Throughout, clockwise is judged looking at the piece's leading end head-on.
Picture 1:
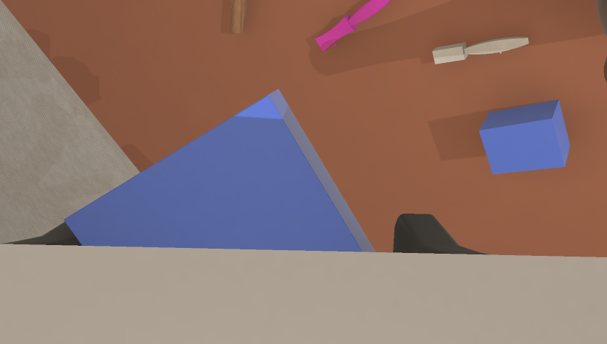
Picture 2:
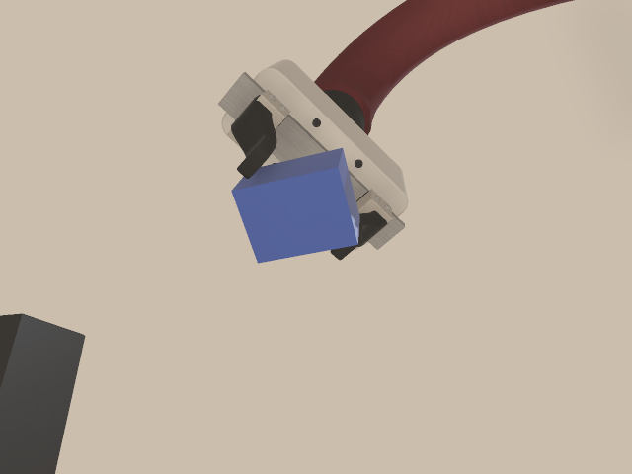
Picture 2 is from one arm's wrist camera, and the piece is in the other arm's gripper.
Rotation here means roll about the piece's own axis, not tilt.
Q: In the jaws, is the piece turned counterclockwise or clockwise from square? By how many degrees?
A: Clockwise, 32 deg
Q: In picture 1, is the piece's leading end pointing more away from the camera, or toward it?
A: Away
